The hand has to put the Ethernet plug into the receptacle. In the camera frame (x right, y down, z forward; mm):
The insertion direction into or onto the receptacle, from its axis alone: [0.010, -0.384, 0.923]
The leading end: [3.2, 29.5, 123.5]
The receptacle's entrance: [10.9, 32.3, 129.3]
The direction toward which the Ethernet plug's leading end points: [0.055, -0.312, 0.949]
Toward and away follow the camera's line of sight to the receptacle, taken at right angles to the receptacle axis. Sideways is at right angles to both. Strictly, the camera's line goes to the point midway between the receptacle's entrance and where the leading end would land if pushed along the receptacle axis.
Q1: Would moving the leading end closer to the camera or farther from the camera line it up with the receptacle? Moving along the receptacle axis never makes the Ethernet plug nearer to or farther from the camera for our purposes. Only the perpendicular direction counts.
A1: farther
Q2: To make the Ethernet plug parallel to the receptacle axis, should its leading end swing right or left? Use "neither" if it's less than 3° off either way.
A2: neither
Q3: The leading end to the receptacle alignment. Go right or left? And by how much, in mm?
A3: right, 7.3 mm
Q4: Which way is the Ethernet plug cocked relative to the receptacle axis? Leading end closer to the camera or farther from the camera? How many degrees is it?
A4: farther, 4.5°
